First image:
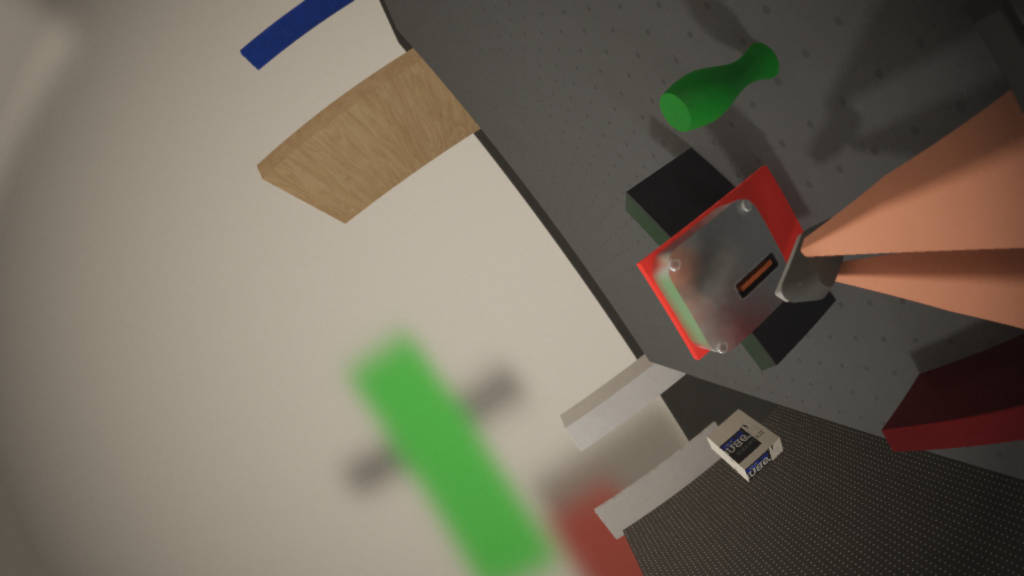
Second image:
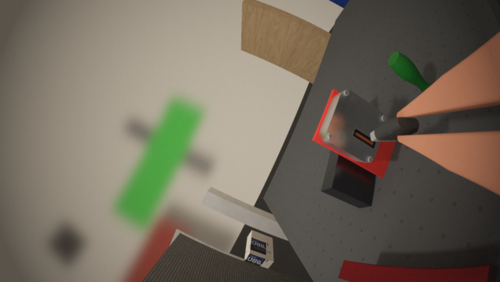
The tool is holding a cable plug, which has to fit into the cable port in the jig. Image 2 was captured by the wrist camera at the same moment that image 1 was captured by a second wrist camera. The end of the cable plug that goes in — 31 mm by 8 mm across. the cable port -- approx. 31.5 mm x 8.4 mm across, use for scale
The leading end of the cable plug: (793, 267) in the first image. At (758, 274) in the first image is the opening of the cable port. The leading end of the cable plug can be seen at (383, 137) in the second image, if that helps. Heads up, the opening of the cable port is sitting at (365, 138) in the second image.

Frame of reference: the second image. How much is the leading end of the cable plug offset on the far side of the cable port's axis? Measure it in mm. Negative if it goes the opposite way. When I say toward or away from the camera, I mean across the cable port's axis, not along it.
2
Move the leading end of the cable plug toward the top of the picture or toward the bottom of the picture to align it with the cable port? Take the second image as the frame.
Down
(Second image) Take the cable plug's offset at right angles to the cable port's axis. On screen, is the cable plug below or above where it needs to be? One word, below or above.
above
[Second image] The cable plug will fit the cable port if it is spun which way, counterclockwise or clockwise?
clockwise
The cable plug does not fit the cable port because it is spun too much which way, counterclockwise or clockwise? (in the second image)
counterclockwise
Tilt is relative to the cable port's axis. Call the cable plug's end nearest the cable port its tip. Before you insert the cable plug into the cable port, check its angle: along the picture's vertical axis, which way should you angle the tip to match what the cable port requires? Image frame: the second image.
Up
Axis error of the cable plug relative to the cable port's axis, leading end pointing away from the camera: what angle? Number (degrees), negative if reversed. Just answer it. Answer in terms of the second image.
4
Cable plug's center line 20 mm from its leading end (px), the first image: (814, 261)
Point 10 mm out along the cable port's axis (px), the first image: (769, 274)
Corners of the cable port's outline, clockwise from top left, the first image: (734, 285), (772, 251), (779, 264), (742, 299)
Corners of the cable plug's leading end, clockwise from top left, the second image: (369, 132), (394, 132), (396, 141), (371, 141)
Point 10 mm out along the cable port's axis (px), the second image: (370, 138)
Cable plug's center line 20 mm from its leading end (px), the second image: (396, 129)
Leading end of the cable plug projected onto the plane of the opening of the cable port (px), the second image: (366, 137)
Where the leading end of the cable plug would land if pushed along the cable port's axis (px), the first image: (757, 270)
